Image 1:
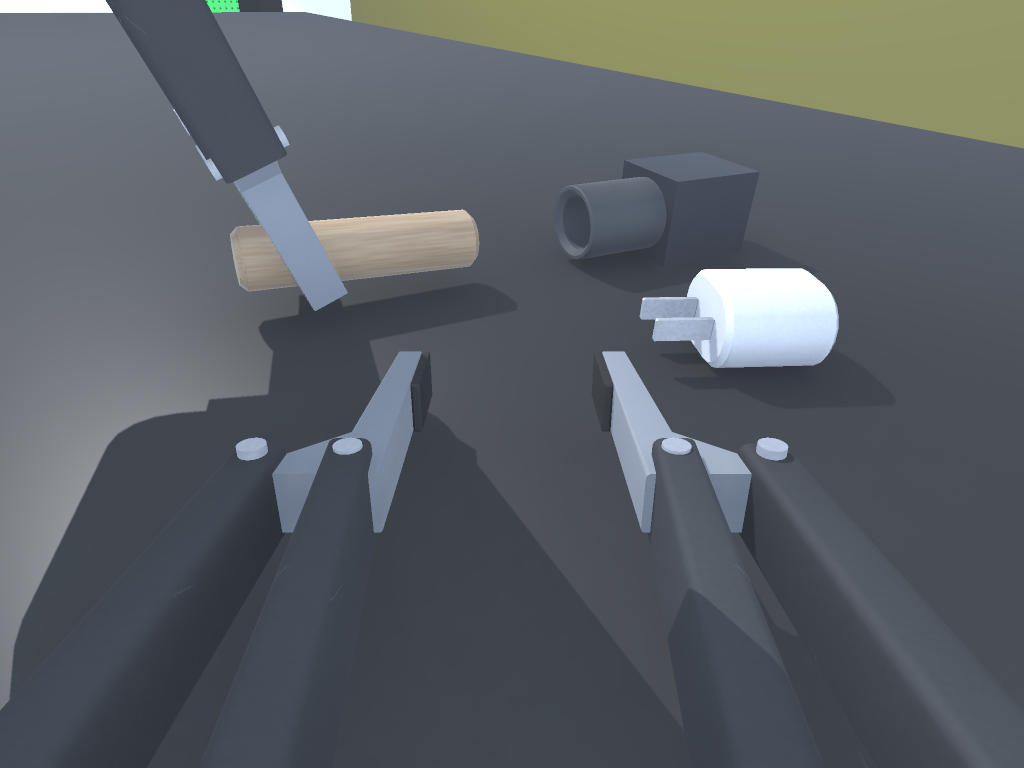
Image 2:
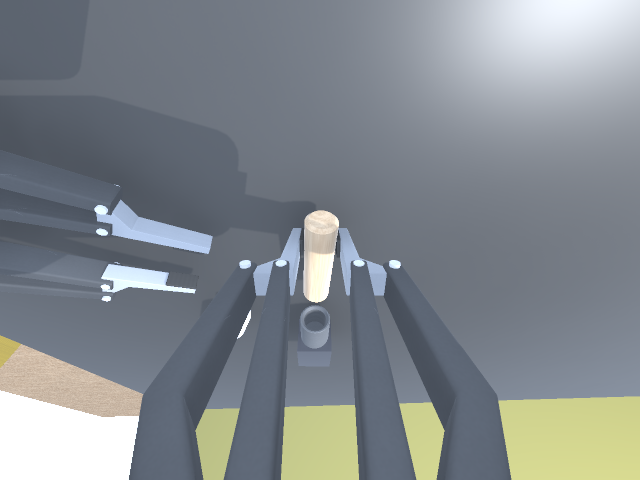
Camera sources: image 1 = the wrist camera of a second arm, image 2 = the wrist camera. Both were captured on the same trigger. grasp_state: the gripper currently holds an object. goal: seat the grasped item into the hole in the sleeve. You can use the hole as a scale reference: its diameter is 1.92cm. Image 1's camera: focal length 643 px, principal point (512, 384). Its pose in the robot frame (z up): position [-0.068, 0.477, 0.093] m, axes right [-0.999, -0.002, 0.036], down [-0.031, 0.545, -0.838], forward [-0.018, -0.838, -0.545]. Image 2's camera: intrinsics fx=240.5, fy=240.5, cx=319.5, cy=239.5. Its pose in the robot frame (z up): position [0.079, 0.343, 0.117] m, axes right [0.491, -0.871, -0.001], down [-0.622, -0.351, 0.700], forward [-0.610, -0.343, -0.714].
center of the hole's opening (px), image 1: (572, 223)
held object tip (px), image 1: (470, 237)
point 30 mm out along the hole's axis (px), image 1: (497, 234)
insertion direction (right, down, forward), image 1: [0.88, -0.23, 0.41]
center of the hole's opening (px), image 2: (315, 318)
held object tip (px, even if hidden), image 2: (315, 292)
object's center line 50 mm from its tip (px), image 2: (319, 248)
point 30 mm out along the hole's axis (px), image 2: (315, 299)
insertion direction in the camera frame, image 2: [-0.03, 0.71, 0.70]
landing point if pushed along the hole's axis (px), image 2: (315, 318)
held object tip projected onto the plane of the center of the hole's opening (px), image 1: (572, 222)

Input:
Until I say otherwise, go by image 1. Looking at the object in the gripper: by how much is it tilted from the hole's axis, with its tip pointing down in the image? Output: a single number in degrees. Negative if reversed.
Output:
3

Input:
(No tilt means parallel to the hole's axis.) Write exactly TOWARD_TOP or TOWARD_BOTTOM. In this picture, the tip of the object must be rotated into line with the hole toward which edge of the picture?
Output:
TOWARD_TOP

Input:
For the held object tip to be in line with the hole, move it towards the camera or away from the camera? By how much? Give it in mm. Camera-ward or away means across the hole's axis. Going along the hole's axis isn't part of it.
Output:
0 mm

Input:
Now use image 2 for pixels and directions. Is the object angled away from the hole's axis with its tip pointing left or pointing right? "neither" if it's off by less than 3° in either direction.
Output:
neither
